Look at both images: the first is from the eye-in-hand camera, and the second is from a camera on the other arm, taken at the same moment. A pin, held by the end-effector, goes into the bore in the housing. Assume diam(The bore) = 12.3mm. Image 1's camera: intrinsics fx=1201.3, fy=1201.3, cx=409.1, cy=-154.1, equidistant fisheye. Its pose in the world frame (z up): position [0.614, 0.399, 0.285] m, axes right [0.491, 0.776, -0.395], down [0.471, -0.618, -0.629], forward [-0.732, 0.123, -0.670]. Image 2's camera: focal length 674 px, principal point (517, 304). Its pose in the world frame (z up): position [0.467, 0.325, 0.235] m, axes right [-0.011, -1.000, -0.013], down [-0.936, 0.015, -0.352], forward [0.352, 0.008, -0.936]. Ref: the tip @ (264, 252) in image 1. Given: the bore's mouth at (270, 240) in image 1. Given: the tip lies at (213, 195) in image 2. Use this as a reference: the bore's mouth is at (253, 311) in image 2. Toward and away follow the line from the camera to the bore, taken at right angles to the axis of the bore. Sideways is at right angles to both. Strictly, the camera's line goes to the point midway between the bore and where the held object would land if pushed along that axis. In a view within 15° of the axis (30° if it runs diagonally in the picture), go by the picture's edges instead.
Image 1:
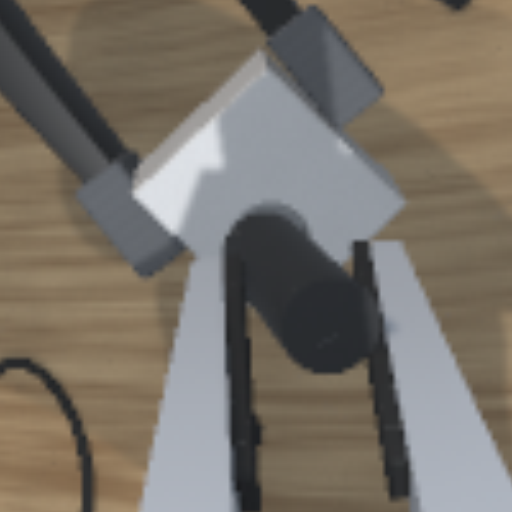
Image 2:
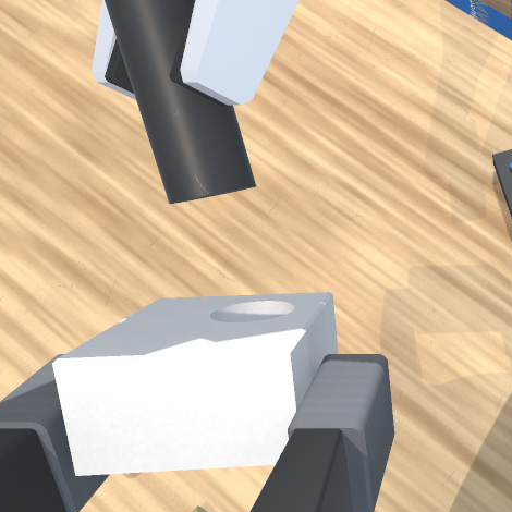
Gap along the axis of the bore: 18 mm
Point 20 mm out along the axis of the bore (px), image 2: (237, 179)
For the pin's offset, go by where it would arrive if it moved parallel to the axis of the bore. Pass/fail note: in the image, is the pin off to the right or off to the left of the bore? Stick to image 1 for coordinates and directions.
Off to the left
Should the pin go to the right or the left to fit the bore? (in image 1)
It should go to the right.
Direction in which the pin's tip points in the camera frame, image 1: [-0.33, 0.07, 0.94]
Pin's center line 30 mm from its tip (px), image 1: (322, 316)
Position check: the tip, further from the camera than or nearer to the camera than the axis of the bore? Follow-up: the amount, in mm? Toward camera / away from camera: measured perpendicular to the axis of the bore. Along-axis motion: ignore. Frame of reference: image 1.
Nearer, 5 mm
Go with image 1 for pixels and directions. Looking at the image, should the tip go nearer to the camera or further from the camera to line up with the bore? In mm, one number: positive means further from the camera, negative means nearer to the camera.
+5
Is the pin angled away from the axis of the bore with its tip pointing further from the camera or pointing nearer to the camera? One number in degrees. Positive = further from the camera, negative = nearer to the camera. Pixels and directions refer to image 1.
+3.6
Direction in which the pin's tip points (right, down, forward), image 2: [0.20, 0.95, 0.22]
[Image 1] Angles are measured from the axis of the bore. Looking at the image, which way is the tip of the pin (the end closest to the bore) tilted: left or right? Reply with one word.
left
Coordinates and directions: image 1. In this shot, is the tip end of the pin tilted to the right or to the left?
It's tilted to the left.
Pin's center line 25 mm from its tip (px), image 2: (157, 8)
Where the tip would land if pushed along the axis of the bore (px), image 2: (230, 320)
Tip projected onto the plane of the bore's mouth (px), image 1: (257, 211)
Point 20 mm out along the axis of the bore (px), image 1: (278, 287)
